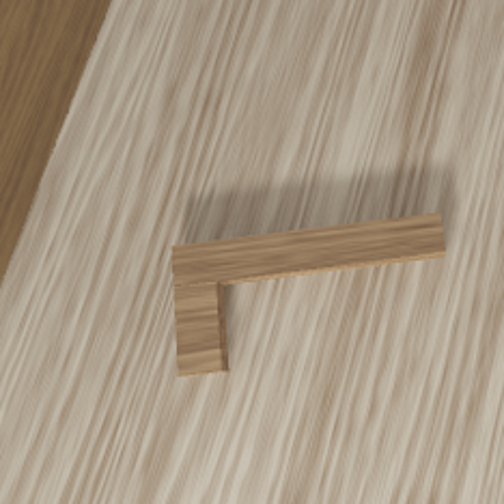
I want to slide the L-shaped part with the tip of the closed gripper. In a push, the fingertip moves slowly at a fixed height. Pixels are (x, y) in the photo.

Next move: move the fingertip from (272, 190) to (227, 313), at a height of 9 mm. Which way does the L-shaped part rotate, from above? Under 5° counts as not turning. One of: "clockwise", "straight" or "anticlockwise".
anticlockwise
